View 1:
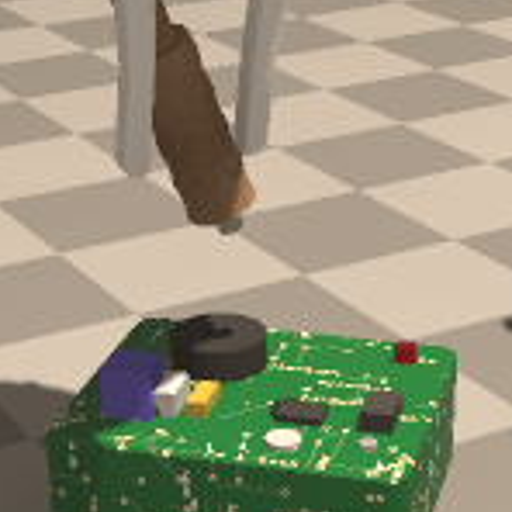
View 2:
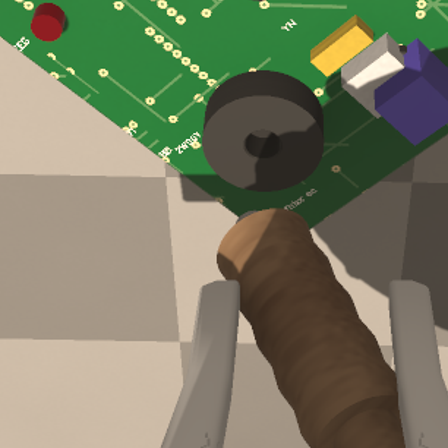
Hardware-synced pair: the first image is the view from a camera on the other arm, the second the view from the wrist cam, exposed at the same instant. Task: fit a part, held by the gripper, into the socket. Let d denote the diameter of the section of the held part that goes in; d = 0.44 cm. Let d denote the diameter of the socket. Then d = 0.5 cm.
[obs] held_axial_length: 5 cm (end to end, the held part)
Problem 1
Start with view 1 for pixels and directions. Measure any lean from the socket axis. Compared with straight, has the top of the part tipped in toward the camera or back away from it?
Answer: It has tipped 12.2 degrees in toward the camera.

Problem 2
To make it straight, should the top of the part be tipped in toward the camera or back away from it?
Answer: It should be tipped 12.2 degrees back away from the camera.

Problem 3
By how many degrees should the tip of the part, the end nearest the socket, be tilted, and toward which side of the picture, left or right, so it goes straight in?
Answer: 18.4° to the left

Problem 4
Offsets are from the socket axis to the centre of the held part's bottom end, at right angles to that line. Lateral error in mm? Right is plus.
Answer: 2.6 mm

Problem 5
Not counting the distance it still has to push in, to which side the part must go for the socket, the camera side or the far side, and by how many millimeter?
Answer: To the far side, 3.0 mm.

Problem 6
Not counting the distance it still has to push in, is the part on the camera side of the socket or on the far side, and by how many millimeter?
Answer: On the camera side, 3.0 mm.
